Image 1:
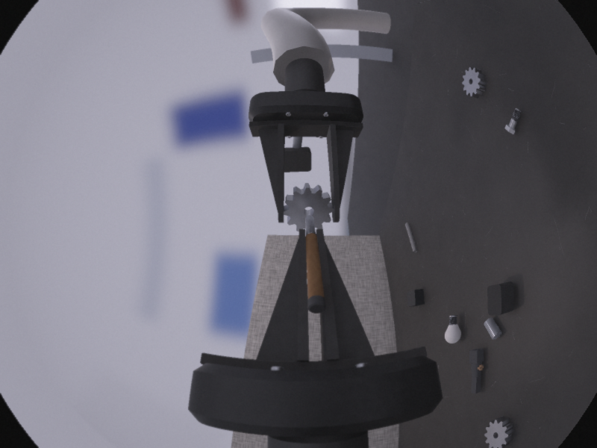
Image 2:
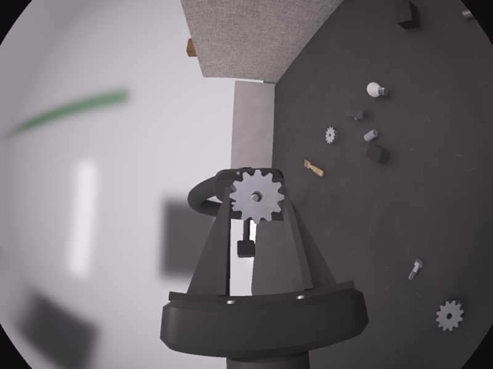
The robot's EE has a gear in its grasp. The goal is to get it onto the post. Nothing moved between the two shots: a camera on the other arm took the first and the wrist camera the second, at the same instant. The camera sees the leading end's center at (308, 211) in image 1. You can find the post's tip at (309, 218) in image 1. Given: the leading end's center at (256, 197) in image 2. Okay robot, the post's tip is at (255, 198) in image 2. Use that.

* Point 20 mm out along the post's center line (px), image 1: (308, 207)
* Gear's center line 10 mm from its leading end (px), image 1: (308, 206)
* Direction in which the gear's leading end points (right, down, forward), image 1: [0.02, 0.48, -0.87]
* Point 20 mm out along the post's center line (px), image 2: (257, 197)
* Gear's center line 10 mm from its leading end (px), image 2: (256, 196)
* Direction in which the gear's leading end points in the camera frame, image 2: [0.00, 0.14, 0.99]
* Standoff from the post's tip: 12 mm
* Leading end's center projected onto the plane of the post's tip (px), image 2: (255, 198)
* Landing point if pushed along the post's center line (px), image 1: (309, 218)
